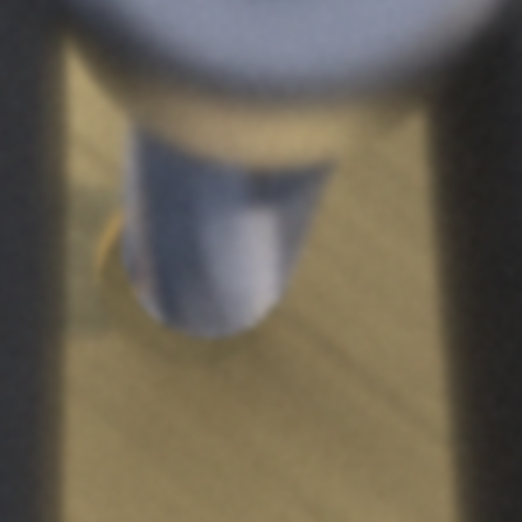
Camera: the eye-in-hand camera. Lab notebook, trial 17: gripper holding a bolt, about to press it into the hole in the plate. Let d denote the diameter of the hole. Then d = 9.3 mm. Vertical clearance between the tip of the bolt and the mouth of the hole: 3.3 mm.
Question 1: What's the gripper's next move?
Move the bolt 1 mm to the left. Then slide it straight in.

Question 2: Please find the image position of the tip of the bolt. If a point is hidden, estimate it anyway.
(208, 255)

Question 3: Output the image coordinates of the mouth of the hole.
(192, 270)

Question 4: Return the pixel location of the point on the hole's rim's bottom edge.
(193, 366)

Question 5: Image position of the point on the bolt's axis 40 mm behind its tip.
(252, 31)

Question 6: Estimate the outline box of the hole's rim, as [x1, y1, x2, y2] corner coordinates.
[96, 175, 289, 366]

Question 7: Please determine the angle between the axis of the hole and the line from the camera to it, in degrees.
10°

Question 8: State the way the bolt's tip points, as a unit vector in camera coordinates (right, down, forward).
[0.00, 0.23, 0.97]

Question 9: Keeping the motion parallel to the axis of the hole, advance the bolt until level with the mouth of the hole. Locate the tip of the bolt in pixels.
(205, 267)
